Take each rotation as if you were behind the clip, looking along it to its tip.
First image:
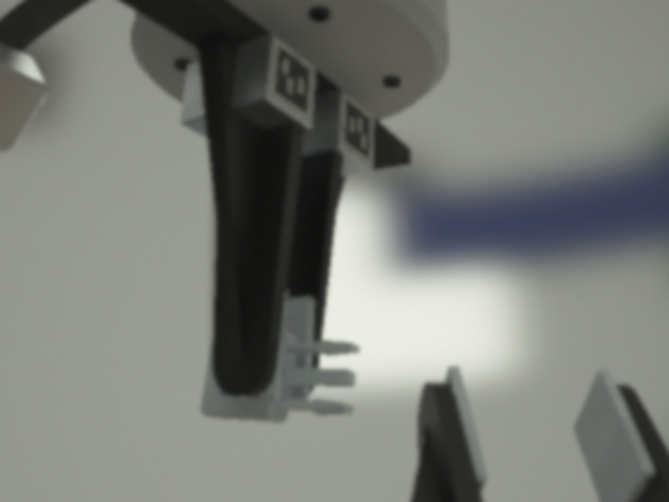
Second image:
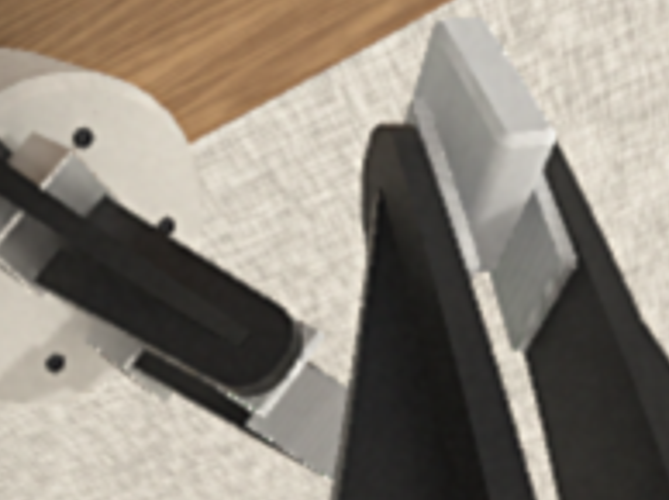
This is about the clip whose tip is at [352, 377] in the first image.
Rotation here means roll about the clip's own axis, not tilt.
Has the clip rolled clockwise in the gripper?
No
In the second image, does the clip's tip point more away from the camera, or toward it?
Away
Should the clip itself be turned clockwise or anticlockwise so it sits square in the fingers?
Clockwise
